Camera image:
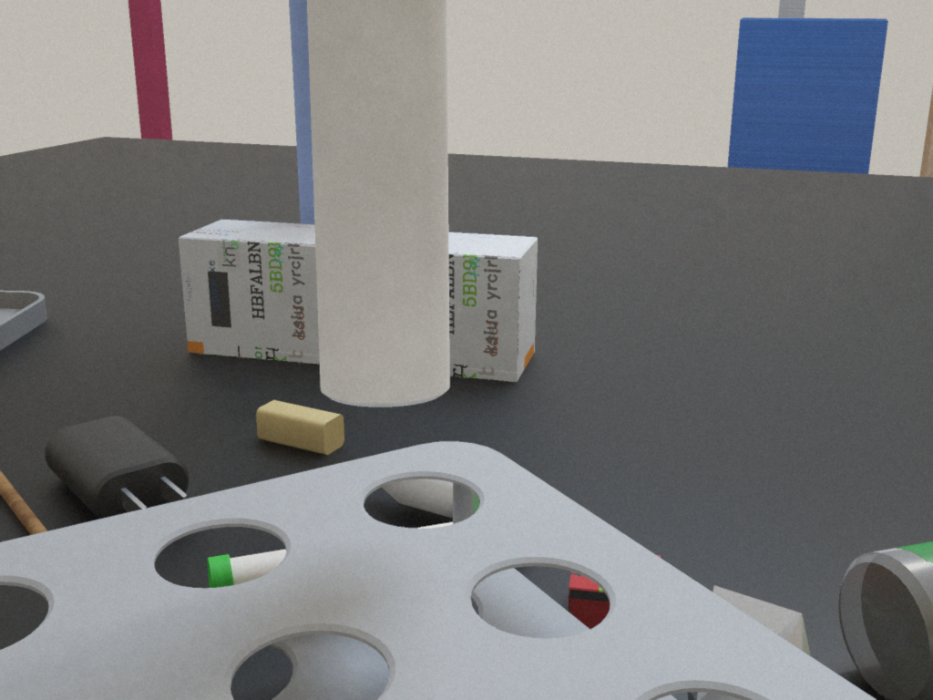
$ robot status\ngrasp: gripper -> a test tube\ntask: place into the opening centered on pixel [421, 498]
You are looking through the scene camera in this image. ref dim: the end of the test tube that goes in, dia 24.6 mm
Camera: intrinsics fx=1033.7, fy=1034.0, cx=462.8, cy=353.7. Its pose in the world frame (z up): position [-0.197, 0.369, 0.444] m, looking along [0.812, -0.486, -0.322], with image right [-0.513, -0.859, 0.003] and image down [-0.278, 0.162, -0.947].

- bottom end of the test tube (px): (385, 391)
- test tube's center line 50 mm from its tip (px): (379, 123)
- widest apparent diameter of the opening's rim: 117 px
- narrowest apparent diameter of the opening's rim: 53 px
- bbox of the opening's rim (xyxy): [363, 473, 479, 525]
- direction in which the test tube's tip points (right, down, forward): [0.00, 0.98, 0.21]
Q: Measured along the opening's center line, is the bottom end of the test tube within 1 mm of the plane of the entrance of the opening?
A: no
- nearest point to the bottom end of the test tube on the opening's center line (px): (420, 360)
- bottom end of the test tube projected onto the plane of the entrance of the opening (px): (388, 539)
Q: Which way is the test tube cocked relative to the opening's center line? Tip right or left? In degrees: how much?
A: 0°
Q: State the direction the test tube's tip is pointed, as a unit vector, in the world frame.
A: [-0.10, 0.05, -0.99]
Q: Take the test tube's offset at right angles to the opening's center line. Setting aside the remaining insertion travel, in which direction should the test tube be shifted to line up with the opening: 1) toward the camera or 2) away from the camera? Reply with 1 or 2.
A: 2
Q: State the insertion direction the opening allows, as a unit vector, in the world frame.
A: [0.00, 0.00, -1.00]
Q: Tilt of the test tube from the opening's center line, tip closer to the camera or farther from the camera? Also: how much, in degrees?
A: closer, 7°
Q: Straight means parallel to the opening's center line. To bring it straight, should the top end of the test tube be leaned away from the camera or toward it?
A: Lean it 7 degrees toward the camera.
